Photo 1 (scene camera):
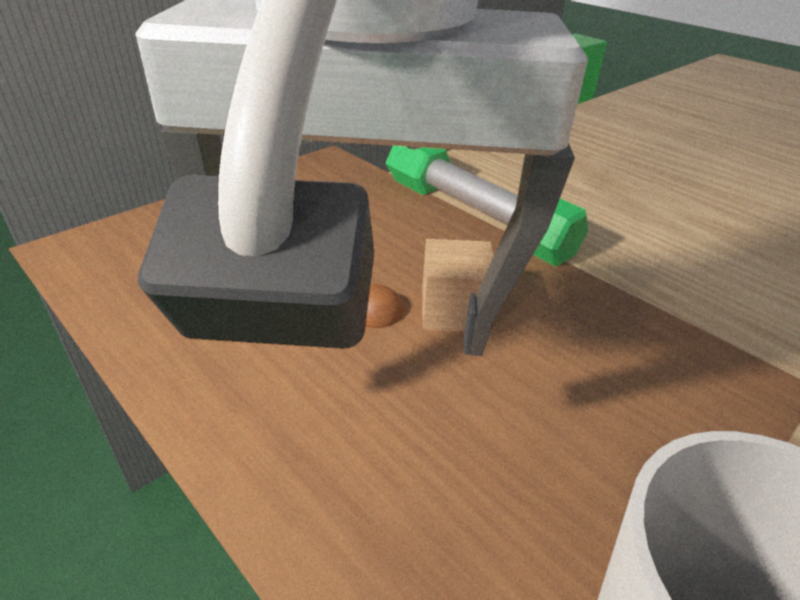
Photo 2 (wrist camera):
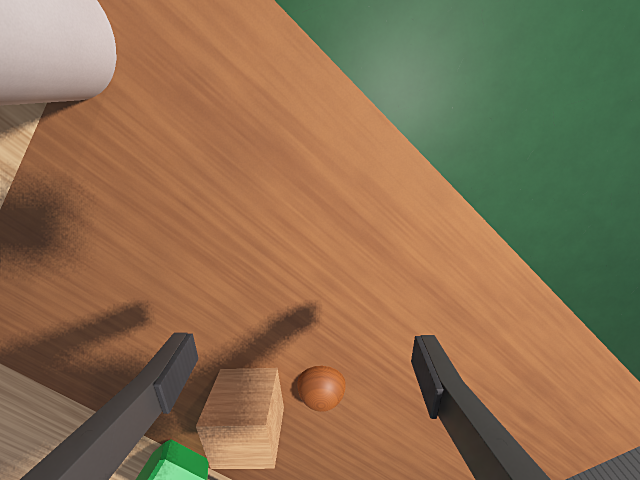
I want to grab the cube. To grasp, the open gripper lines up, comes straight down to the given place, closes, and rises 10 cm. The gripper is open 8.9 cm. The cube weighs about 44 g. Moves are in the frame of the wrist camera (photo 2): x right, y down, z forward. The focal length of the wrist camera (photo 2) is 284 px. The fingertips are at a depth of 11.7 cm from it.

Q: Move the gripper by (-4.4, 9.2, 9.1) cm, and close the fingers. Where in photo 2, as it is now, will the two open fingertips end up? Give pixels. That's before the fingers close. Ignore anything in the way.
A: (191, 423) and (311, 426)

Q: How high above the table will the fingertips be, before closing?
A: 1.4 cm

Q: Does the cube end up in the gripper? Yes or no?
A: Yes
